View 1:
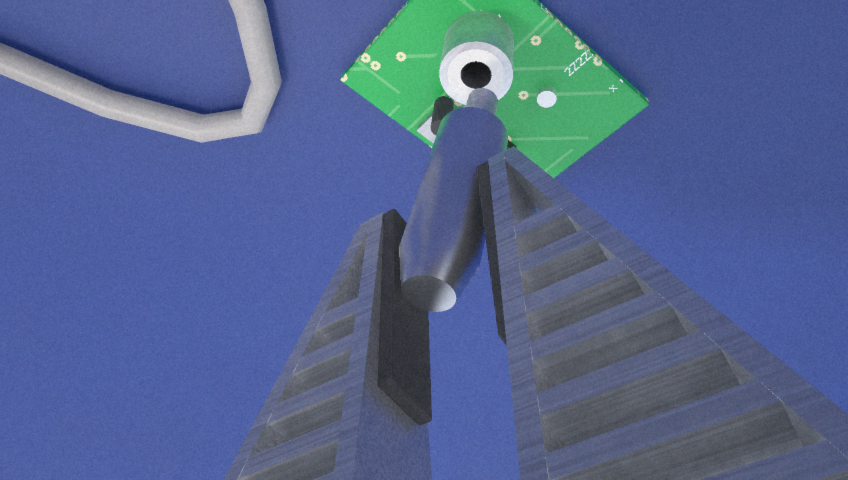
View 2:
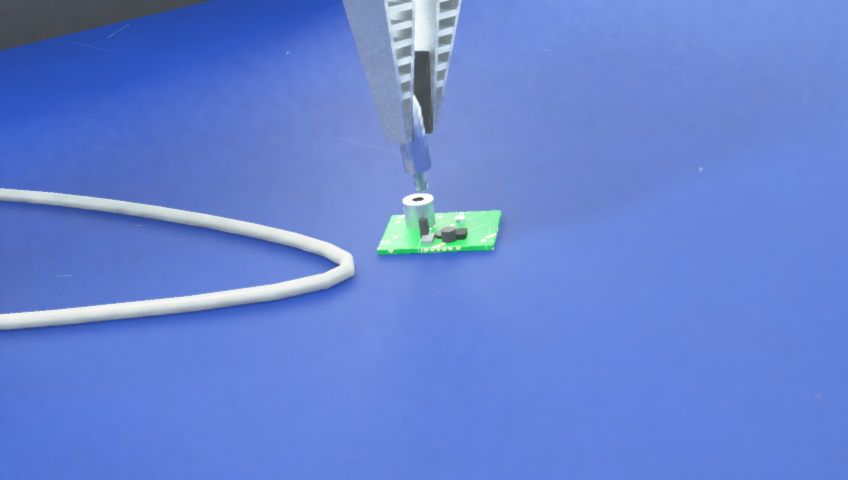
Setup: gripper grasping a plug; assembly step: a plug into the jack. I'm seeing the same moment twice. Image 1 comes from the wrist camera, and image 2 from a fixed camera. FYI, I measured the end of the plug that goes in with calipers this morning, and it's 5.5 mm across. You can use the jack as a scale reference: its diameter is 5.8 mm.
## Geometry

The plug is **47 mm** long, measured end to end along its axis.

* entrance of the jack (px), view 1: [476, 75]
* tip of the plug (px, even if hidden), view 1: [483, 98]
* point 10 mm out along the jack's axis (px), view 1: [473, 105]
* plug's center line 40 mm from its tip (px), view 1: [438, 259]
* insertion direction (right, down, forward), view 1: [0.10, -0.68, 0.73]
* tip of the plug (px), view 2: [422, 189]
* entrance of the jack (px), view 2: [417, 199]
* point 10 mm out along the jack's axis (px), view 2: [415, 178]
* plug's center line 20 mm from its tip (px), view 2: [414, 149]
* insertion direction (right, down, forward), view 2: [0.10, 0.92, 0.39]
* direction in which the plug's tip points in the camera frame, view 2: [0.17, 0.85, 0.49]
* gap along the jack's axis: 4.5 mm
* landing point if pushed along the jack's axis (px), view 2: [423, 199]
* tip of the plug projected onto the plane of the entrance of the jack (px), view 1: [484, 84]
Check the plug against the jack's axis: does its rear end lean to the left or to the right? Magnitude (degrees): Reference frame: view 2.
left, 4°
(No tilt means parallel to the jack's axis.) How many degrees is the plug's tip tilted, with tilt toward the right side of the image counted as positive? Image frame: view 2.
4°
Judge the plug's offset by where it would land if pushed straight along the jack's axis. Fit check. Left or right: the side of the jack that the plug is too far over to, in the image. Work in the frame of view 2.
Right
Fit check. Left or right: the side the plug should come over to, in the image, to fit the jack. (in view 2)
Left
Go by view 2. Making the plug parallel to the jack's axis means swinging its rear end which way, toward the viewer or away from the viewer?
away
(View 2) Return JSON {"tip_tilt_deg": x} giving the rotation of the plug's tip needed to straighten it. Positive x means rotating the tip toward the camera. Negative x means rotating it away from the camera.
{"tip_tilt_deg": 7}
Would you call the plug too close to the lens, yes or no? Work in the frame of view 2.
Yes
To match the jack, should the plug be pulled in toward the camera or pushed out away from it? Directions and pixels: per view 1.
Pulled in
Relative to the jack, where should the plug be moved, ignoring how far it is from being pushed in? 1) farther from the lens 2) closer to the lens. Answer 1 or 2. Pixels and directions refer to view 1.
2
